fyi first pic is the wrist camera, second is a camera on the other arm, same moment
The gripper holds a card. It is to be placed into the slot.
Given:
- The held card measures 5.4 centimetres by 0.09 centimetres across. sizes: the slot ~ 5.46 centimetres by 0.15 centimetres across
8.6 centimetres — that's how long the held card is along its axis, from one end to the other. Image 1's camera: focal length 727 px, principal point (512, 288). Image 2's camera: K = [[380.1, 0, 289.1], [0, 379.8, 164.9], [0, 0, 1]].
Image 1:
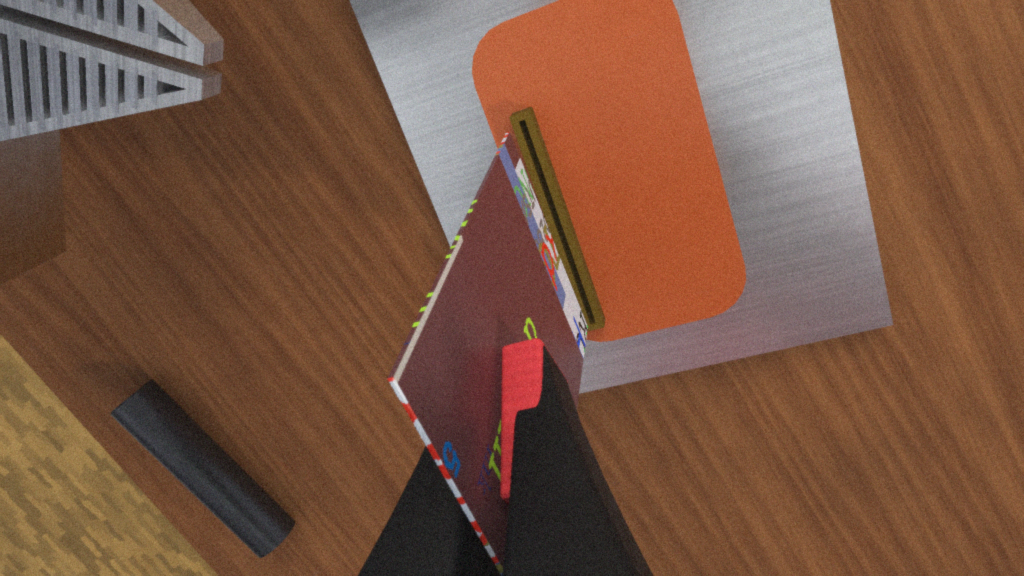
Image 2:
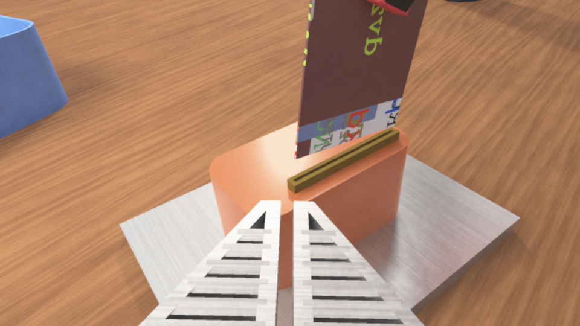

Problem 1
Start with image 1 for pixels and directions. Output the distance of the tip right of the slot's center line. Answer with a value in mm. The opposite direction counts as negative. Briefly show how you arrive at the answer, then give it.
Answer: Tip at (549, 236), slot at (559, 227)
Gap along the axis ≈ 7.2 mm
Pushed straight in, it lands at (553, 226)
Its miss has a component of 5.7 px left
Scale that way ≈ 4.08 px/mm
Offset = 5.7 / 4.08 = 1.4 mm
Final answer: -1.4
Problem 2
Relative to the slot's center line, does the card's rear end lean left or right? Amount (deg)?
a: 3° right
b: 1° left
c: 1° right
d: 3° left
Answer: a
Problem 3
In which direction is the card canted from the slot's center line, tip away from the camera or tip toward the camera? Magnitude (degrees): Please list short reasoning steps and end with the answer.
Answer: If it were straight, the card would be seen about 21° from end-on
It's seen about 29° from end-on
Its rear end leans 29 - 21 = 8° away from the camera, so its tip points toward the camera
Final answer: Toward, 8°
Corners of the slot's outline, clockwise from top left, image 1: (519, 125), (525, 122), (594, 320), (589, 321)
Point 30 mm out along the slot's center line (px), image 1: (542, 274)
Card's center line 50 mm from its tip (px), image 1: (516, 366)
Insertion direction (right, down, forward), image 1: [0.17, -0.40, 0.90]
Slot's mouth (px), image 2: (347, 153)
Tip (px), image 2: (348, 141)
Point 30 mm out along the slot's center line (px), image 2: (350, 87)
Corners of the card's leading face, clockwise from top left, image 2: (297, 157), (390, 125), (392, 126), (298, 159)
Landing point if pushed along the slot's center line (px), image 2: (348, 155)
